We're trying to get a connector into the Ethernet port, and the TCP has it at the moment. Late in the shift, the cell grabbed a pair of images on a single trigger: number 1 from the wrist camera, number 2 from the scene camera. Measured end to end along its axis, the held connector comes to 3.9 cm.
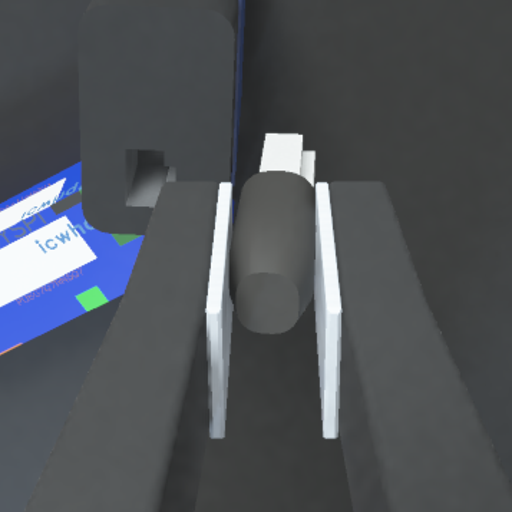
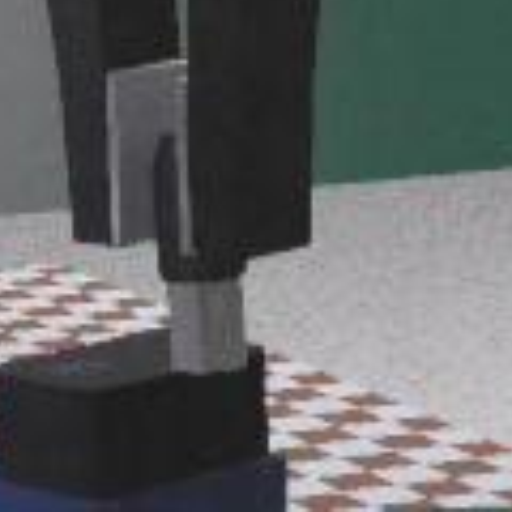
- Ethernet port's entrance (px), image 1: (144, 178)
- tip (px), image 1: (284, 162)
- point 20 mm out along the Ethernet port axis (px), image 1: (127, 244)
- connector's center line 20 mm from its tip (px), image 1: (276, 225)
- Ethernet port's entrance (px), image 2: (74, 367)
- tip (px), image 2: (210, 368)
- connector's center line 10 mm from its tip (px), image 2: (205, 307)
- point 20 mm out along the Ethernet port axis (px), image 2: (70, 249)
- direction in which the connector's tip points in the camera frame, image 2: [0.07, 0.99, -0.10]
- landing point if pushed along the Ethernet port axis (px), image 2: (211, 382)
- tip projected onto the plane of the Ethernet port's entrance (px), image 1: (284, 155)

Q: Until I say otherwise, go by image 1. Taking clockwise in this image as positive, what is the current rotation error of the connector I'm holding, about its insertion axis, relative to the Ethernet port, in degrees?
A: -3°

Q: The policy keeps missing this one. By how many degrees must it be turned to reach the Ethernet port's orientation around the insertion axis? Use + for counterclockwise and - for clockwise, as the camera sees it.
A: -3°

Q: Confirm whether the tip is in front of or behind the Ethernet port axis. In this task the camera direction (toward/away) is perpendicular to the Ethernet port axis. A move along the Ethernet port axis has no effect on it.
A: in front

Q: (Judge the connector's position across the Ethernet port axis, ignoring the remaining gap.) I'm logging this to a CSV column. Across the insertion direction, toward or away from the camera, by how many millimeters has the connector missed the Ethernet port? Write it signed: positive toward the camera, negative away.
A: 8.1

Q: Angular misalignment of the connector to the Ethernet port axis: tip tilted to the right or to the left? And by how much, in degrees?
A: 4° right

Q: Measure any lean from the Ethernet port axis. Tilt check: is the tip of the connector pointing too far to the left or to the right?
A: right

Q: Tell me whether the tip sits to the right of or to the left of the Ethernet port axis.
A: right

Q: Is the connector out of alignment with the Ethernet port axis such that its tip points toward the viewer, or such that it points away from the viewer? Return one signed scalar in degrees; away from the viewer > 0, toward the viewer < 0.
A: 1

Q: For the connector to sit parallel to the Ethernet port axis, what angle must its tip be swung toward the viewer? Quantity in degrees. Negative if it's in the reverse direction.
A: 1

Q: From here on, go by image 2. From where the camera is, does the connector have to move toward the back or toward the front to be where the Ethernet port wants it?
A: back
